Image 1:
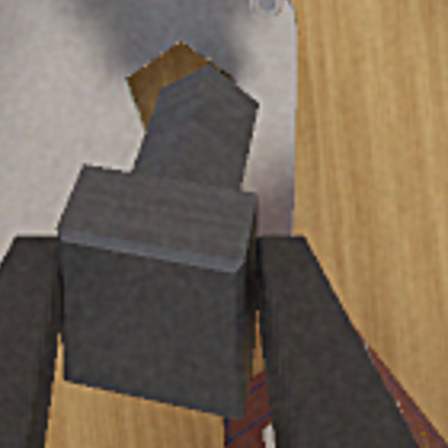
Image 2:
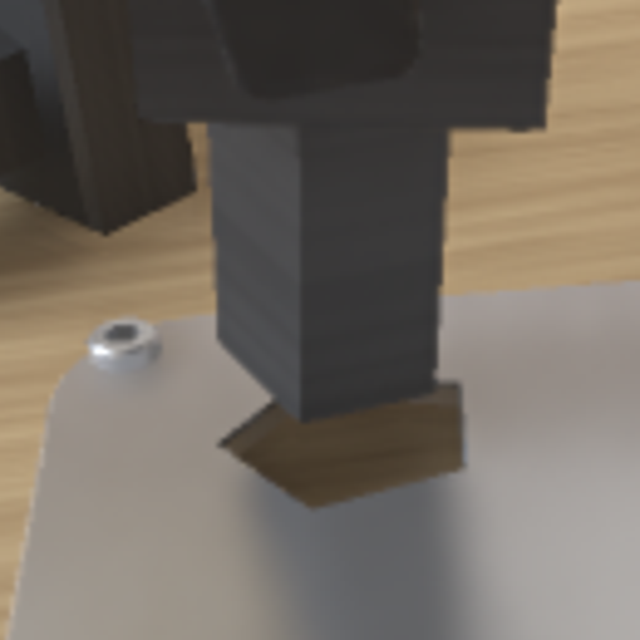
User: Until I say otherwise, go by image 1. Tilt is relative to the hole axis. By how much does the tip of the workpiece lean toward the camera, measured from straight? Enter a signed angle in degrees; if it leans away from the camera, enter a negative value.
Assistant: 6°
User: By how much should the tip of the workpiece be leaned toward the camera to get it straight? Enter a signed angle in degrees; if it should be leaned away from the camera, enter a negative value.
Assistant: -6°
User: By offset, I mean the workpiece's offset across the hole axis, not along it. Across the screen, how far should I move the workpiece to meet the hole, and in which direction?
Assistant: 4.7 mm to the left
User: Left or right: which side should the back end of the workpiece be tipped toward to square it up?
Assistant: Right
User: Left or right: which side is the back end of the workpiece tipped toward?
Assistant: Left
